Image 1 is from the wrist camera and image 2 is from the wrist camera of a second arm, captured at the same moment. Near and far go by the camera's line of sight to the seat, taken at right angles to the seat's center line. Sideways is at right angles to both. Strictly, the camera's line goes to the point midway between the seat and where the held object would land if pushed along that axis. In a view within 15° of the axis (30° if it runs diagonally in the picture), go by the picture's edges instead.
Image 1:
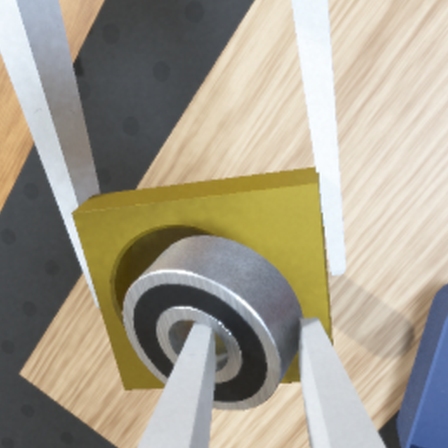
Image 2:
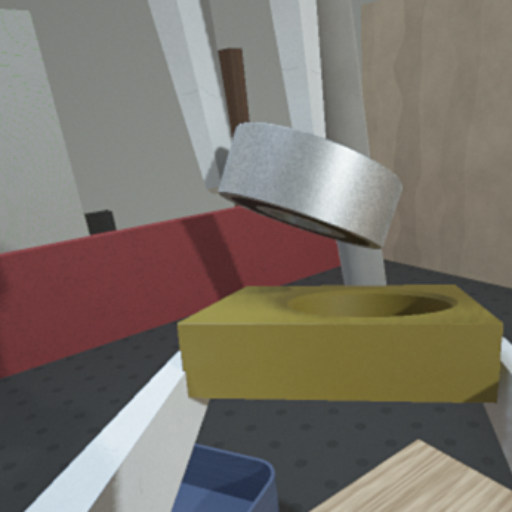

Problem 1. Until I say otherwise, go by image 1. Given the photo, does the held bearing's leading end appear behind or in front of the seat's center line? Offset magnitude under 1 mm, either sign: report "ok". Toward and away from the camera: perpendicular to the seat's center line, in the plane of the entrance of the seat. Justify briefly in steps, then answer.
Image 1: leading end at (225, 309), seat at (182, 297)
Image 2: leading end at (301, 222), seat at (370, 301)
Let g be the gap along the axis, d the offset away from image 1's camera, and s the offset to the right in image 1
s ≈ 12.0 mm
In image 1 it looks -2.3 mm out along the axis: 0.49 g + 0.87 d - 0.06 s = -2.3
In image 2 it looks 19.3 mm out along the axis: 0.99 g + 0.14 d + 0.08 s = 19.3
Solving: g = 20.4 mm, d = -13.3 mm
Answer: in front
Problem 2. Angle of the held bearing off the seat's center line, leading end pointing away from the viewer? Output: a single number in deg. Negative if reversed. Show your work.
Leading end at (225, 309)
10 mm back along its center line: (207, 333)
If it were straight, that would be at (219, 328)
The difference has a component of 10.2 px away from the viewer
At about 3.59 px/mm, that's 10.2 / 3.59 = 2.8 mm
Its rear end leans asin(2.8 / 10) = 16° that way, so its leading end points toward the viewer
Answer: -16
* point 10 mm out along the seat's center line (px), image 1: (174, 313)
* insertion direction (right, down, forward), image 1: [0.16, -0.52, 0.84]
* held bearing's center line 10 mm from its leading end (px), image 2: (313, 182)
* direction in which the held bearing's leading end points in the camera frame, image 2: [-0.31, 0.94, 0.15]
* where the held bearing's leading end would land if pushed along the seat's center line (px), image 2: (303, 304)
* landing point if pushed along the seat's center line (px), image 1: (237, 276)
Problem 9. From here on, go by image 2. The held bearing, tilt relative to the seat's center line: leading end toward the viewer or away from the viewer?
toward
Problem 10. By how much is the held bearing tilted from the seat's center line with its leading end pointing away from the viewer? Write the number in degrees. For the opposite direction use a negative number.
-7
